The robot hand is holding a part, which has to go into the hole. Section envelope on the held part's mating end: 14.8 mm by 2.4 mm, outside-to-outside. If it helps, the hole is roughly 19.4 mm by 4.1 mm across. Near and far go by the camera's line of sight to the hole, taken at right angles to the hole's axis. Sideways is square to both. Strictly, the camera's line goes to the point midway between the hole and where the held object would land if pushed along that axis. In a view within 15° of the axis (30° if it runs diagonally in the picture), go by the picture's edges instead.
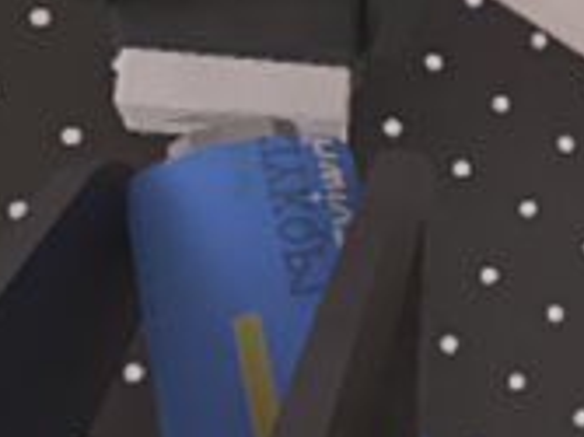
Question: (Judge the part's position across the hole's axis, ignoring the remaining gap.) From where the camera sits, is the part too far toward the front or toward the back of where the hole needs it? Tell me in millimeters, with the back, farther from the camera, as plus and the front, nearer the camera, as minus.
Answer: -9.0 mm

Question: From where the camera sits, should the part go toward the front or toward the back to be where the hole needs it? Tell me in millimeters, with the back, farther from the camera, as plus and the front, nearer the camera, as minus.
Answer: +9.0 mm

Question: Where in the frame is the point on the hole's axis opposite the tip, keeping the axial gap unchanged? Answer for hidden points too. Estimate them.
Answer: (234, 151)

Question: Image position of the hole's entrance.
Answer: (237, 125)

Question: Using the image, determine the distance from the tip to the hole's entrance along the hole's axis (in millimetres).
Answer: 3.5

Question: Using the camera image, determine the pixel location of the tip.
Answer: (230, 127)

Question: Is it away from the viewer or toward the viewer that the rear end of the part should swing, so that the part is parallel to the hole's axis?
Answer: away

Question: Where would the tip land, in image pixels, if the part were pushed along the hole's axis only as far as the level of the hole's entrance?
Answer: (233, 100)

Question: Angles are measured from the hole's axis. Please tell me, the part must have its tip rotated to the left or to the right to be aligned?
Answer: To the right.

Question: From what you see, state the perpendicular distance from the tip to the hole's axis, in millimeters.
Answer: 9.0
